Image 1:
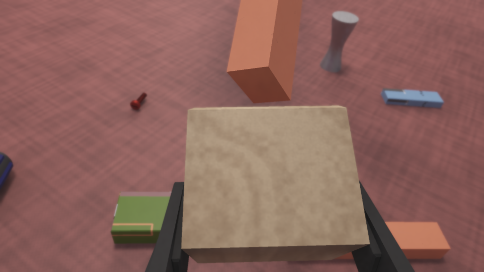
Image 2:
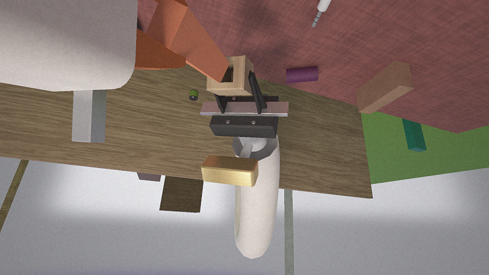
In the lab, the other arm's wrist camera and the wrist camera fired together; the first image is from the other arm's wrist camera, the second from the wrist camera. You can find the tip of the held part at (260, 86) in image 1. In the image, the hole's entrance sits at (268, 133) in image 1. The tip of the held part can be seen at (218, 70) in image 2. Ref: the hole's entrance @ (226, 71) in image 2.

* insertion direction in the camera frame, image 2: [0.29, -0.01, 0.96]
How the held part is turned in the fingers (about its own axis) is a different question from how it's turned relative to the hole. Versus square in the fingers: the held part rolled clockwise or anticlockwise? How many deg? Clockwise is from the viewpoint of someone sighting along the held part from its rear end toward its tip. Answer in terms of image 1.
25 deg clockwise
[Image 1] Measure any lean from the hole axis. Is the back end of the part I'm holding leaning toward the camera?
Yes.
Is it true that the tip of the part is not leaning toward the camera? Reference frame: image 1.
Yes
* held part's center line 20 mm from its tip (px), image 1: (268, 35)
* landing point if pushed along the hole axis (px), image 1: (262, 130)
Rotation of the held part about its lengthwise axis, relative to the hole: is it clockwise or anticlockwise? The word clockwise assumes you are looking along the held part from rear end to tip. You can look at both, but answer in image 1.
clockwise
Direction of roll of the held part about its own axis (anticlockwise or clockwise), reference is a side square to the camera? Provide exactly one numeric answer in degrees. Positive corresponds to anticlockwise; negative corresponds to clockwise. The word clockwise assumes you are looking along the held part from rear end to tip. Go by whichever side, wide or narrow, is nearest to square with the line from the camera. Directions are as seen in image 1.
-27
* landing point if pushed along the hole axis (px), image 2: (224, 74)
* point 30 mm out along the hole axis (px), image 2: (214, 62)
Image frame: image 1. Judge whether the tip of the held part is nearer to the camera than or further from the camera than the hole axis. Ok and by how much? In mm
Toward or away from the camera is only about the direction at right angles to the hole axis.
3 mm nearer
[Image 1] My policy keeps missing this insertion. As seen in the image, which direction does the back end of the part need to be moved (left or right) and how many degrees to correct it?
Left, 11 degrees
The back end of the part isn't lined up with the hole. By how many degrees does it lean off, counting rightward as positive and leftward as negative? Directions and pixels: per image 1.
+11°
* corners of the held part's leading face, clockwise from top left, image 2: (217, 56), (229, 63), (220, 83), (207, 76)
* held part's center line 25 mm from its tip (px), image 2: (211, 63)
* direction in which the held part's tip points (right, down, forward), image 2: [0.11, -0.09, 0.99]
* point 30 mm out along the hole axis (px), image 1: (263, 54)
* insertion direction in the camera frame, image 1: [0.03, 0.91, -0.42]
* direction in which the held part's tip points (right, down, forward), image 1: [-0.15, 0.92, -0.35]
